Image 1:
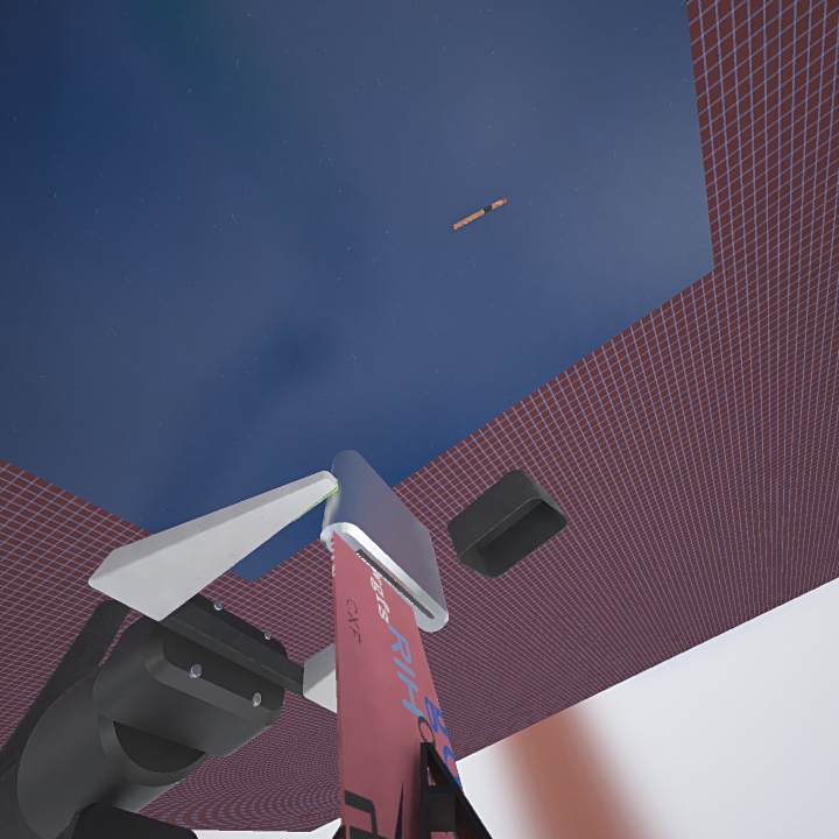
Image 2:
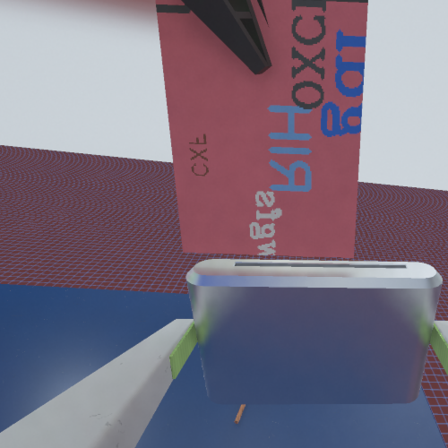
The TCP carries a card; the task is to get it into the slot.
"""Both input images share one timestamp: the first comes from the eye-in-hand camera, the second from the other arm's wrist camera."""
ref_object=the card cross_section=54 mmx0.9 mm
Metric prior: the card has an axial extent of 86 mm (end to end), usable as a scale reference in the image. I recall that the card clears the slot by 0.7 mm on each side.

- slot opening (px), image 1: [398, 587]
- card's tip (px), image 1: [375, 572]
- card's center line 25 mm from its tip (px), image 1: [387, 635]
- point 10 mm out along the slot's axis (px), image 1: [401, 611]
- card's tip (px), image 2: [268, 255]
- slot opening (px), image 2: [321, 265]
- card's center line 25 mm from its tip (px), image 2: [266, 174]
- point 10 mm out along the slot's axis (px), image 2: [322, 236]
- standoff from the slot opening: 3.2 mm
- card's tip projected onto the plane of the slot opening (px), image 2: [269, 263]
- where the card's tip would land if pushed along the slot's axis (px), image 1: [375, 565]

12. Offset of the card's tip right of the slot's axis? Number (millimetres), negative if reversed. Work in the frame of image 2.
-16.8

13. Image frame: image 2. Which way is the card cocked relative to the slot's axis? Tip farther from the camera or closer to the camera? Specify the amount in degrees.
8 degrees closer

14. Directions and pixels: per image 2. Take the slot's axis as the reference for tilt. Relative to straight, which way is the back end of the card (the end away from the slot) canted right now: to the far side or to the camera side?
Far side

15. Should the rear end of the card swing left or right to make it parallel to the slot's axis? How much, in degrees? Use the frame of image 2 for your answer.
1 degree left

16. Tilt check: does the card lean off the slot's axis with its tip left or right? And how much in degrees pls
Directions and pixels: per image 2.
1 degree left

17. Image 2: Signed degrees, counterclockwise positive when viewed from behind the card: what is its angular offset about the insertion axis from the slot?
-2

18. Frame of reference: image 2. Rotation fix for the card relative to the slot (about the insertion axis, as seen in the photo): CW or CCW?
CCW

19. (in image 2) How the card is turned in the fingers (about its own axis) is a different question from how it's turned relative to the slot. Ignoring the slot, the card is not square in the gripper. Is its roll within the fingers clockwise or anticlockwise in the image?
Anticlockwise

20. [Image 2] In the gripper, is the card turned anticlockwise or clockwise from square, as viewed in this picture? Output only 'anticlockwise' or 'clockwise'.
anticlockwise

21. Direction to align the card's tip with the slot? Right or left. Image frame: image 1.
right

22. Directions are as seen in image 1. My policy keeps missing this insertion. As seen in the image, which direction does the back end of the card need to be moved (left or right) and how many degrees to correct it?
Left, 7 degrees

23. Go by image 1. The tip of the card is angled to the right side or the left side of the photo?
It is angled to the left side.
